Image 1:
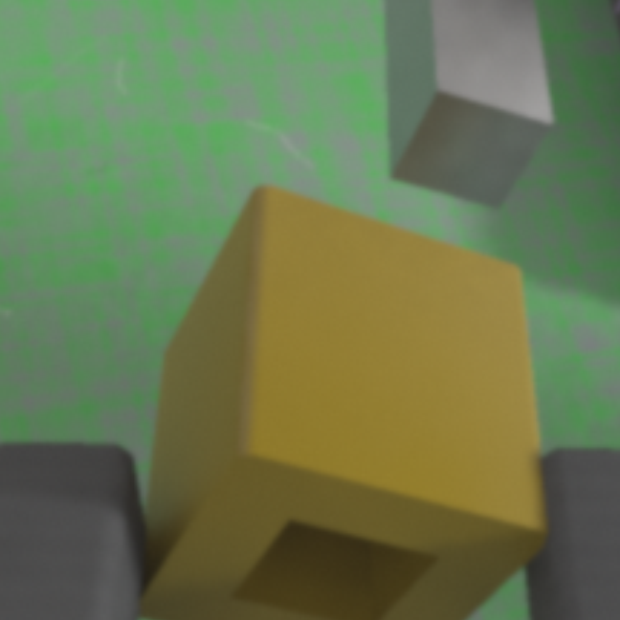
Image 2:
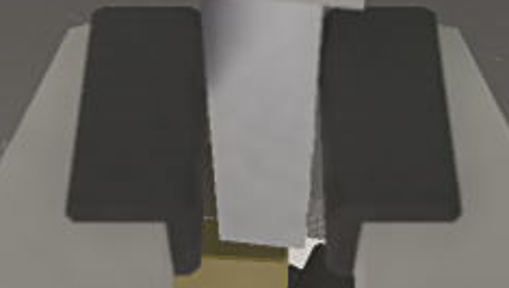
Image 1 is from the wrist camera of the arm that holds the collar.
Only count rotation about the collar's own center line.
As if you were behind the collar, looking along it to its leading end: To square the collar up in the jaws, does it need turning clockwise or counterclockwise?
counterclockwise

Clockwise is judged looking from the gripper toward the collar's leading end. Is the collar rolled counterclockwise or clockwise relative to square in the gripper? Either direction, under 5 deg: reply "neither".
clockwise

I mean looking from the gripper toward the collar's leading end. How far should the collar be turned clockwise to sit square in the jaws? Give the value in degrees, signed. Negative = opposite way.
-24

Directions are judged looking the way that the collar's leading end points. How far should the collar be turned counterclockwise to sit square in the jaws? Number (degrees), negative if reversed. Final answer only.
+24
